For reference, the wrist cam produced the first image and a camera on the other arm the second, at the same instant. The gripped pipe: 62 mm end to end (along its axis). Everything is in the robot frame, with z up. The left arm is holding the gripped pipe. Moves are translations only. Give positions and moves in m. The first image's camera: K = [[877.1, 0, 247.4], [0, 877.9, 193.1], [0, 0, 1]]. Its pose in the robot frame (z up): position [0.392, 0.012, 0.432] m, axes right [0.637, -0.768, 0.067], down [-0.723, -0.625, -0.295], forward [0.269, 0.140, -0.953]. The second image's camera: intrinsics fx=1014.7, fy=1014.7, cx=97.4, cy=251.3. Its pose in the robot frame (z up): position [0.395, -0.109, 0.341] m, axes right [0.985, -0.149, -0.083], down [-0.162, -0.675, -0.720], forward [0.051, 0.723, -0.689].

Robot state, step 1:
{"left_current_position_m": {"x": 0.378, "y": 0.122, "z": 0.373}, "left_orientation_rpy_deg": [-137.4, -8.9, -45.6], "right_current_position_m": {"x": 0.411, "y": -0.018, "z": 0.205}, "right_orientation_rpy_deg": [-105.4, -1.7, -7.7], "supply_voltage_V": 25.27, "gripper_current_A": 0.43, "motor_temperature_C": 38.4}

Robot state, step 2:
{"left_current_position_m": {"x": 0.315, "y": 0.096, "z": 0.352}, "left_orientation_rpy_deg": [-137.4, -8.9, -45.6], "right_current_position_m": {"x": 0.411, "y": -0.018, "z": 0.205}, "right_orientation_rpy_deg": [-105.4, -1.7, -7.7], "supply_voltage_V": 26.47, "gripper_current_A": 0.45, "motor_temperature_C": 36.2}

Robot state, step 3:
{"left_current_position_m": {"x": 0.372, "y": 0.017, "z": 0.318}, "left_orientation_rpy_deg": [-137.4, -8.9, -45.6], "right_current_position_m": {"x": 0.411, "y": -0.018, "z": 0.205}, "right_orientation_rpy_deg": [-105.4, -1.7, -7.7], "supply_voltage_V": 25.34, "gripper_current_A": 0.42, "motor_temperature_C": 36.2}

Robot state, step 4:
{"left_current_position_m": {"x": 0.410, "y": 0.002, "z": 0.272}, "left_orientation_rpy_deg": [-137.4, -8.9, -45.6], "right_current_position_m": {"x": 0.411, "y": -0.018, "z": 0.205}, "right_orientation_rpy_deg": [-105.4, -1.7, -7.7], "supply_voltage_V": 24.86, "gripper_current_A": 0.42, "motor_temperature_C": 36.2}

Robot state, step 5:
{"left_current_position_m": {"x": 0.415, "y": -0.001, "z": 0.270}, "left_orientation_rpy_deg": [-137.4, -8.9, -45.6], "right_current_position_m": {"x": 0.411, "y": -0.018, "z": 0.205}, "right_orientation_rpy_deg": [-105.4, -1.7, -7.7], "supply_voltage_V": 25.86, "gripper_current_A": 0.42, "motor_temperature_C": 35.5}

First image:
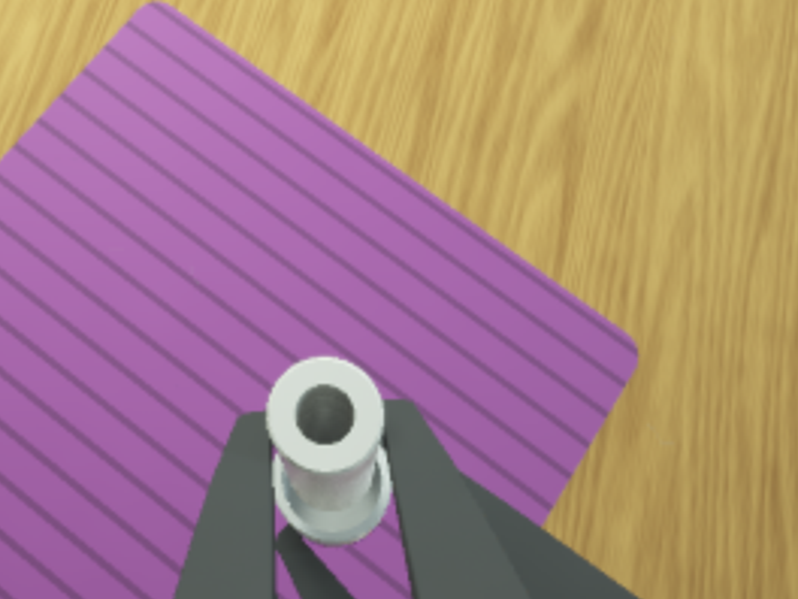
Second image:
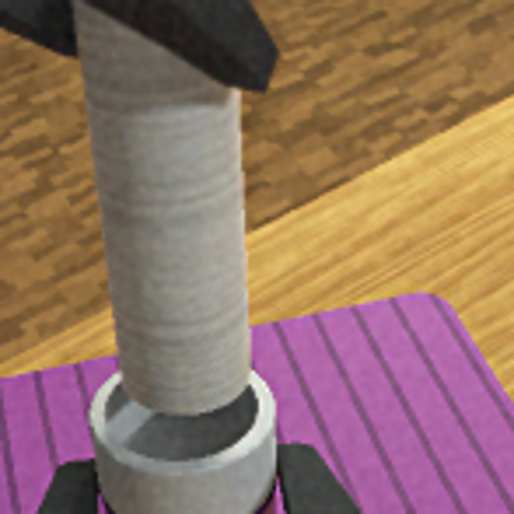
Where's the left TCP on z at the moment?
0.270
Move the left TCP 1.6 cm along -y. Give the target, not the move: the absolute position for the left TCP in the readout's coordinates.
{"x": 0.415, "y": -0.017, "z": 0.270}
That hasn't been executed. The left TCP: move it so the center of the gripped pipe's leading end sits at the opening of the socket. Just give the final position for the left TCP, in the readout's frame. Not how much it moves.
{"x": 0.414, "y": -0.003, "z": 0.265}
